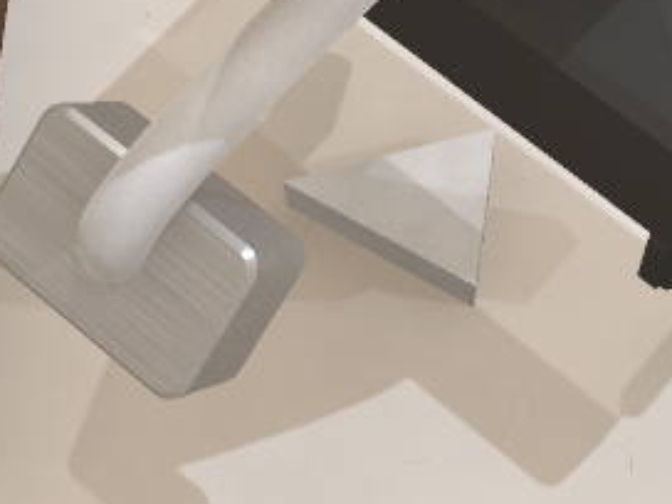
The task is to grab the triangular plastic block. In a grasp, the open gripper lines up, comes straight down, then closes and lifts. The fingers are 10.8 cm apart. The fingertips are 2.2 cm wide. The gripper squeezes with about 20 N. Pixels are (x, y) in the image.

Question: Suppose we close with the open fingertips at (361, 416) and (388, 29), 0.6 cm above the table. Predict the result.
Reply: It's held firmly, and lifts cleanly.
